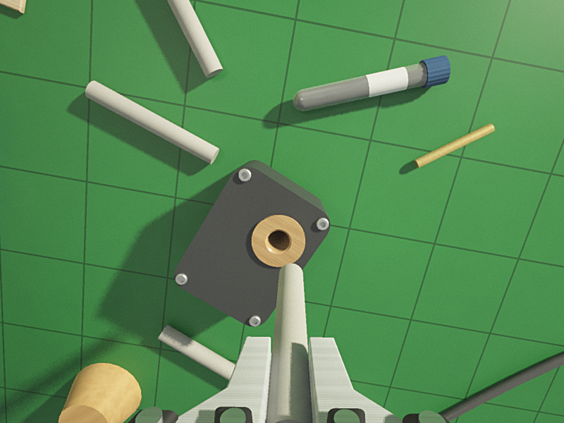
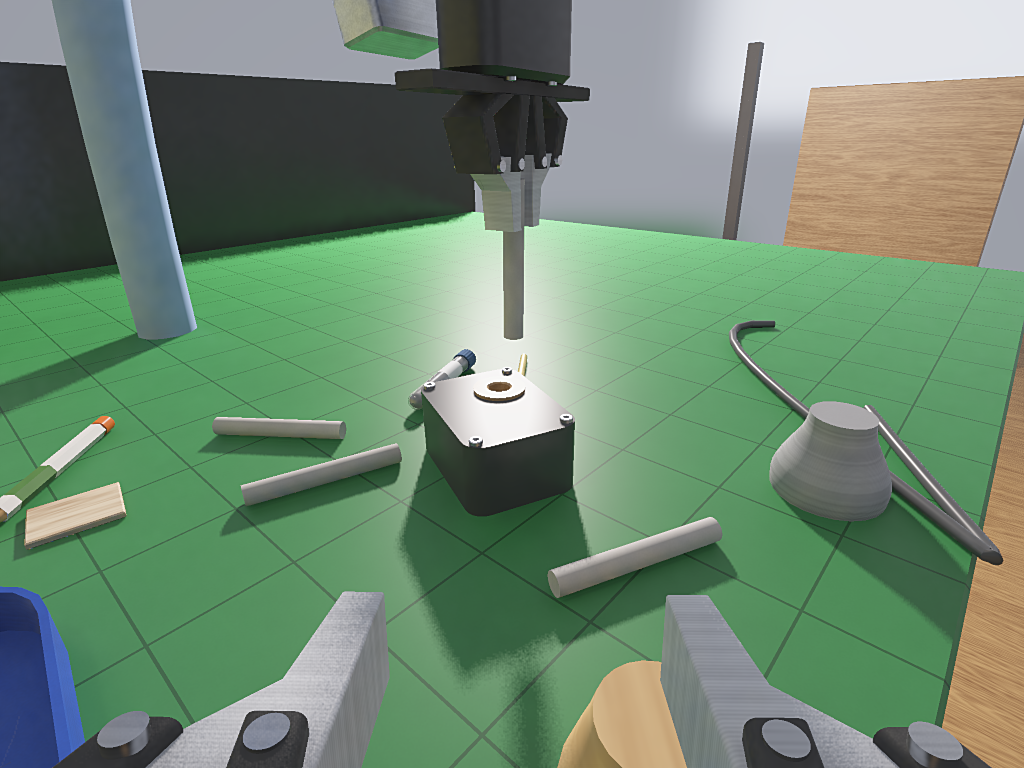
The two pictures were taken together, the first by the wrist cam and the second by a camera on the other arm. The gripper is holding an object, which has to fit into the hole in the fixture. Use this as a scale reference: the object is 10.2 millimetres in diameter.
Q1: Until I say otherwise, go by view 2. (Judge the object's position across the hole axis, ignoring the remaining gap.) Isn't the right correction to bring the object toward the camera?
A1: Yes
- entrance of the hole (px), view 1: (278, 241)
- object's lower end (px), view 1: (290, 274)
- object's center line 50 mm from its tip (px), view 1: (290, 353)
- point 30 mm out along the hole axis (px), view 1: (275, 265)
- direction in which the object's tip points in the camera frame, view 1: [0.02, -0.26, 0.96]
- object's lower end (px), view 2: (513, 336)
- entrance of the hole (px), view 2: (499, 386)
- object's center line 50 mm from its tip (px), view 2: (513, 237)
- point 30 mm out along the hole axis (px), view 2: (497, 332)
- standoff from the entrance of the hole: 27 mm
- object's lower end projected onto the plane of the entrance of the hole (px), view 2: (514, 384)
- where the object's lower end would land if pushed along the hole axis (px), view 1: (290, 251)
